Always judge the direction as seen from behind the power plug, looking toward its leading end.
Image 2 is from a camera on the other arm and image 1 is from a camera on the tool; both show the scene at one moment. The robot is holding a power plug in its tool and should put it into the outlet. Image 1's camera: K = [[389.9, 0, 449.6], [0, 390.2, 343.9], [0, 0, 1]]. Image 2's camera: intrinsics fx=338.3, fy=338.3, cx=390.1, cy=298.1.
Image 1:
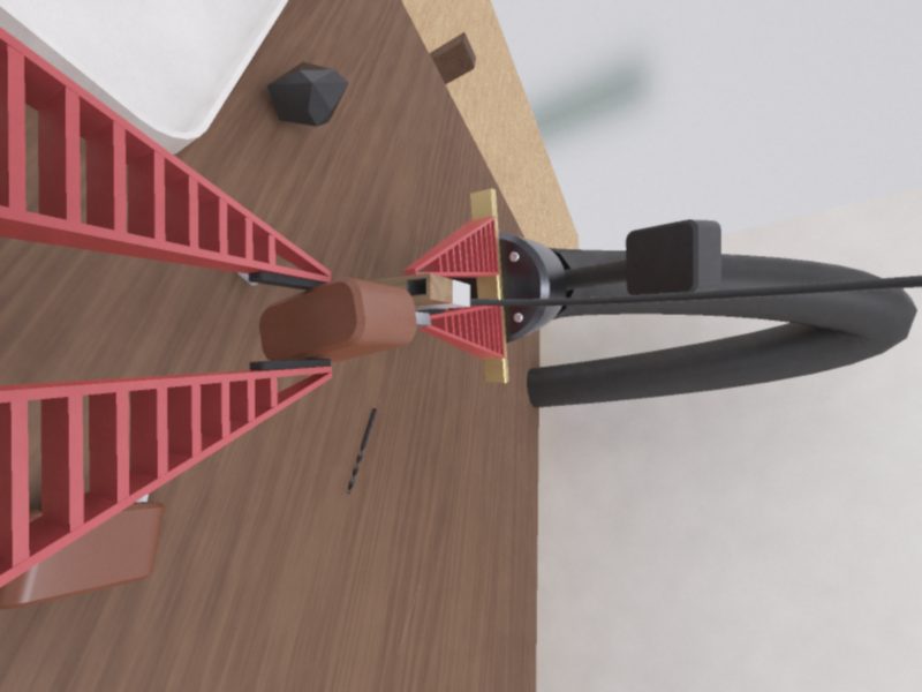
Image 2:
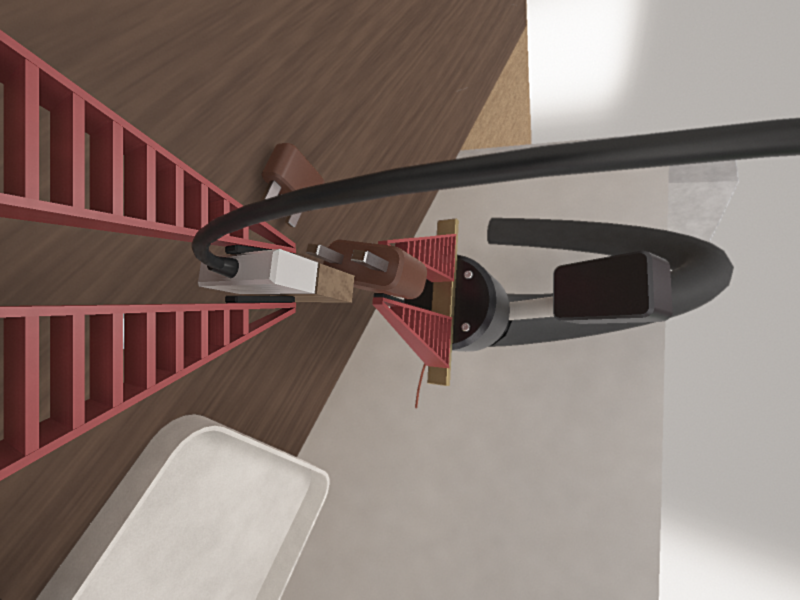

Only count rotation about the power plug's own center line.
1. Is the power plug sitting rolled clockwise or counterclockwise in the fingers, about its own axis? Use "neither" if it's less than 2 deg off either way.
counterclockwise
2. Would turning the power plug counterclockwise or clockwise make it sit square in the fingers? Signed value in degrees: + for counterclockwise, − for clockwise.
-10
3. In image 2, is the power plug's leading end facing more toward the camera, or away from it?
toward
